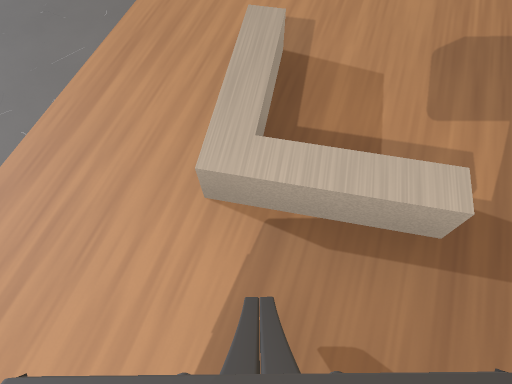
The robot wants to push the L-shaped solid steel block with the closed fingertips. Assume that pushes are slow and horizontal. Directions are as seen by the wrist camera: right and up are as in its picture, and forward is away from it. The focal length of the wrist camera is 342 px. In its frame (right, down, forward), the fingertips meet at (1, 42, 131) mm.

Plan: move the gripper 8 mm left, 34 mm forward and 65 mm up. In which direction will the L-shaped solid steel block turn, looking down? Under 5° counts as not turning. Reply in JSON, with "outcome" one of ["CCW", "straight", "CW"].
{"outcome": "CW"}
